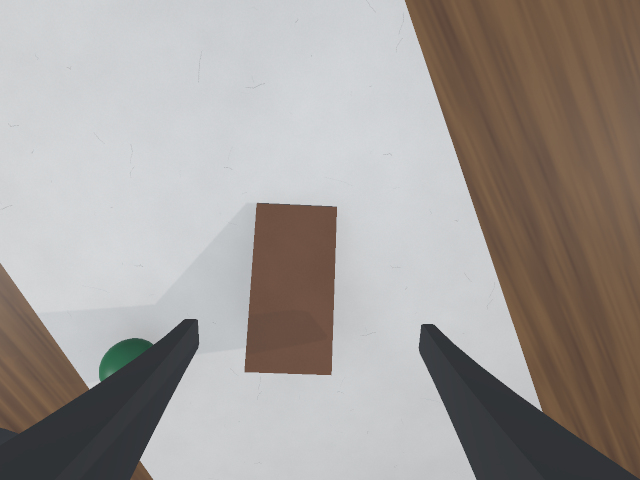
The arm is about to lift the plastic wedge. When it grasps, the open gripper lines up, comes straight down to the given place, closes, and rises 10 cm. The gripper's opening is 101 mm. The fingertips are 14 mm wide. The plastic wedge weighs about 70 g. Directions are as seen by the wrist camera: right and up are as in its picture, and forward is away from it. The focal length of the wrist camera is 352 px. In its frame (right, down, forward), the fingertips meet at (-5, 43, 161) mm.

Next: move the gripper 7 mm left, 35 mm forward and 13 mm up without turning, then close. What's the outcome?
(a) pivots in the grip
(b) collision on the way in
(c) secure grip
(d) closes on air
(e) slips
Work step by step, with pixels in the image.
Open fingertips: (207, 291) and (389, 296)
Their height above the table: 15 mm
Way in: clear.
The fingers overlap it by 12 mm from their tips.
Width at the pads: 44 mm
Once gripped, the pads press on it head-on.
Weight: about 70 g
Center of mass: (292, 300), 5 mm horizontally from the middle of where it's gripped
The pads can hold that.
Answer: c
